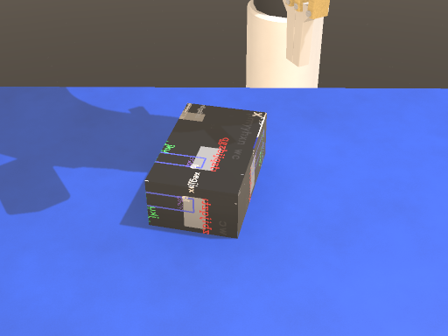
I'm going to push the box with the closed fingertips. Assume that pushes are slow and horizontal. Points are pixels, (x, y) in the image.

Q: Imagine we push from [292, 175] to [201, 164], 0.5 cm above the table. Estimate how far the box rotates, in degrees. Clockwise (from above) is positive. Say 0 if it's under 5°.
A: -45

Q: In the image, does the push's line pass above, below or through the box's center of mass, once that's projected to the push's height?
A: Above it

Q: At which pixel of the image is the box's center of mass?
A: [210, 166]

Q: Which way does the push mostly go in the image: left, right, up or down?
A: left
